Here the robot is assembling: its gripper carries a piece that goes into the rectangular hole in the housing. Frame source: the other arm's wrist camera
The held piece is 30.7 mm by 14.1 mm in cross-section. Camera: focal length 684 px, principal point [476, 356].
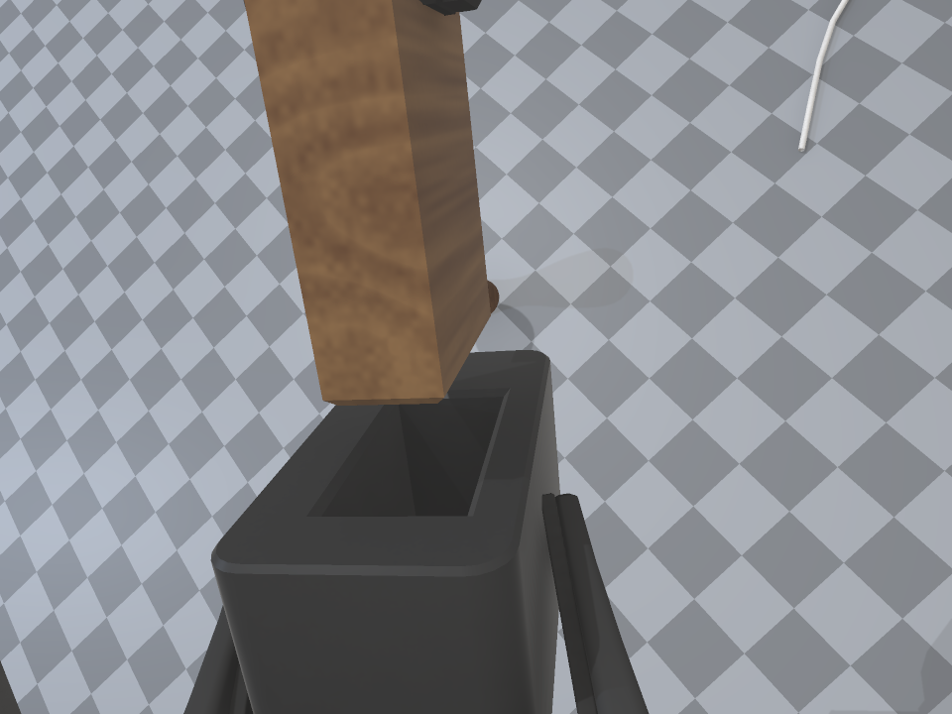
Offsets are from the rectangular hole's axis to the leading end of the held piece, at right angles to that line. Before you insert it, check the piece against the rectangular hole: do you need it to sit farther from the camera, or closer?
Closer
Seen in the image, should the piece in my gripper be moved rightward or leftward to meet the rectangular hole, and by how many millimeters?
Leftward, 1 mm
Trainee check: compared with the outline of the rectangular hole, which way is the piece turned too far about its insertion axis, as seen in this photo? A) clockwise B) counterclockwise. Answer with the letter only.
A
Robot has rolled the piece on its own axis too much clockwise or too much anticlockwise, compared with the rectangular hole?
clockwise
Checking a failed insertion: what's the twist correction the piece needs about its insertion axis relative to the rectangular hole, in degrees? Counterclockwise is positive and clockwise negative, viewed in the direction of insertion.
2°
